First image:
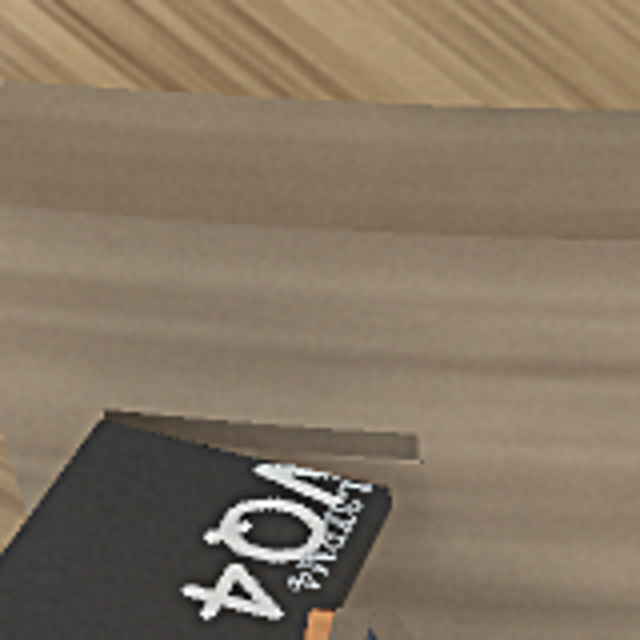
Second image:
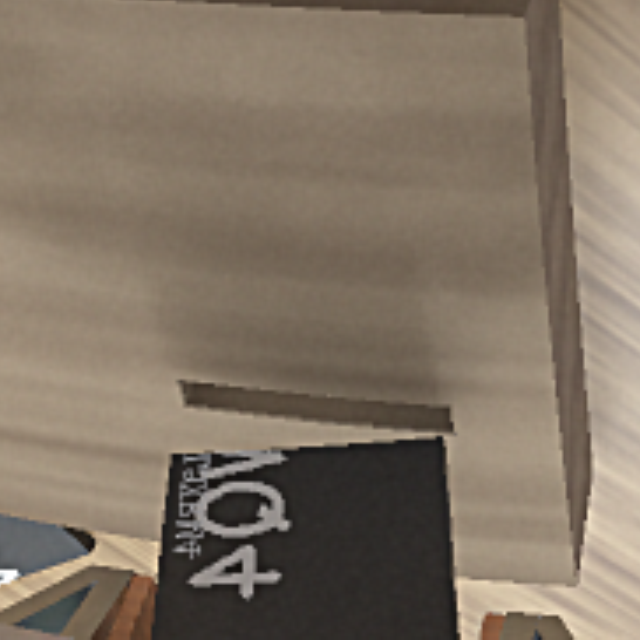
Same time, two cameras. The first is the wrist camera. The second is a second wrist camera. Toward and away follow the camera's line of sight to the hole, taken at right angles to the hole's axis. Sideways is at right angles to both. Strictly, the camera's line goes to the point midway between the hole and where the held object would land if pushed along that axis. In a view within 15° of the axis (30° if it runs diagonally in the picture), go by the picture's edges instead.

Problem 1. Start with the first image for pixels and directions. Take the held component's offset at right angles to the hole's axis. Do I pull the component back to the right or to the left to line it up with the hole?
right
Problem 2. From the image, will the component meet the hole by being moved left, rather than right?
No
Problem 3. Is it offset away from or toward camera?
Toward
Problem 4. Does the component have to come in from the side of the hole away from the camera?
No
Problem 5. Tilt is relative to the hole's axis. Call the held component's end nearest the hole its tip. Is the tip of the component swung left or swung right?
It's swung right.
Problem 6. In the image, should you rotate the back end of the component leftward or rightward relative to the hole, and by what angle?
Rightward, 13°
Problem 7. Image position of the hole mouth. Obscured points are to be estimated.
(258, 438)
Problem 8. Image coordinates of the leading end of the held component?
(242, 462)
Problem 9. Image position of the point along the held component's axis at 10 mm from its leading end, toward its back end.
(187, 551)
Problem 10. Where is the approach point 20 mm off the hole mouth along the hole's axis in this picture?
(208, 636)
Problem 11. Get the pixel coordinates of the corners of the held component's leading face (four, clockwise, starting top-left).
(101, 417), (390, 485), (393, 505), (106, 436)
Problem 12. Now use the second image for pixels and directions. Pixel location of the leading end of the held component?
(307, 453)
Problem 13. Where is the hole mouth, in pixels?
(313, 408)
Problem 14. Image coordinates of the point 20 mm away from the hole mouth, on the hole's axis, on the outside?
(253, 579)
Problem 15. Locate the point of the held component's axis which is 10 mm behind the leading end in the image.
(305, 542)
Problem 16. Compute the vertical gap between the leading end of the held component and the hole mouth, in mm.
4.1
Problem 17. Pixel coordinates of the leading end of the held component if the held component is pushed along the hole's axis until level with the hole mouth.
(319, 421)
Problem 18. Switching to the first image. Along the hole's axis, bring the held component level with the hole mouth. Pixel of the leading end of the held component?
(252, 424)
